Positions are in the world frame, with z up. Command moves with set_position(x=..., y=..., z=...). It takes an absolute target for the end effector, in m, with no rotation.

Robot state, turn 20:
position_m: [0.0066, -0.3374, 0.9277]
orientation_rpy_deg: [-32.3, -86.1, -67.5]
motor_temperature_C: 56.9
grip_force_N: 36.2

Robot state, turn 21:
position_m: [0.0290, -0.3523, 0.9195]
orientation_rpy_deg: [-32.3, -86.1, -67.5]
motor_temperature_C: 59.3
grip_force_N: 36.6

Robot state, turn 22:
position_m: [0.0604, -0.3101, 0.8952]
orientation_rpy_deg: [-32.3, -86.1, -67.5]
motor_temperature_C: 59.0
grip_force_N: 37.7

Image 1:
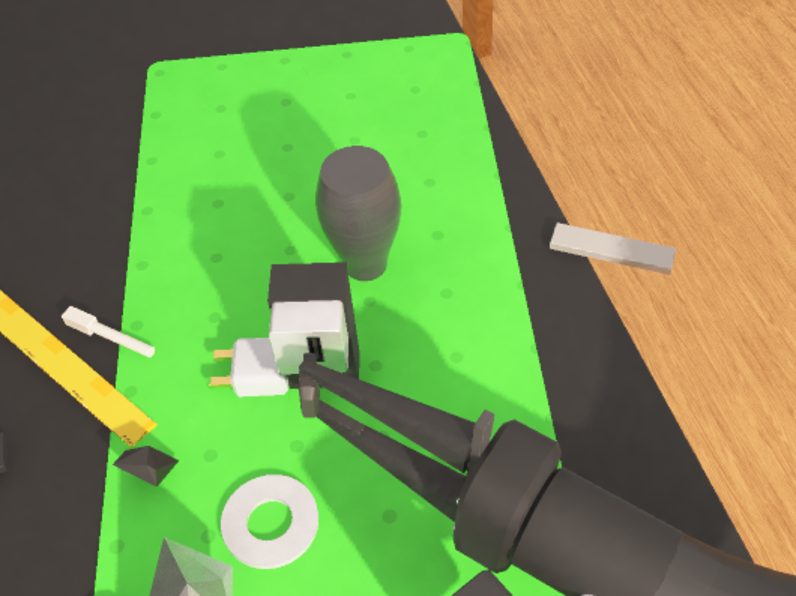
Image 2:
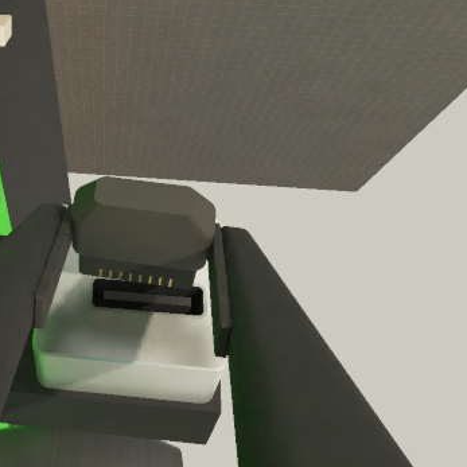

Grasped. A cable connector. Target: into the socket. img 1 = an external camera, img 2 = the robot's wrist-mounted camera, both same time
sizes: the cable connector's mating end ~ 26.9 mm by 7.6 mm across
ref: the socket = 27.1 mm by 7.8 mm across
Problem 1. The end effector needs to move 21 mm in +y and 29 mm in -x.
set_position(x=0.0314, y=-0.2891, z=0.8952)

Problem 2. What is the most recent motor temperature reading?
59.0 C
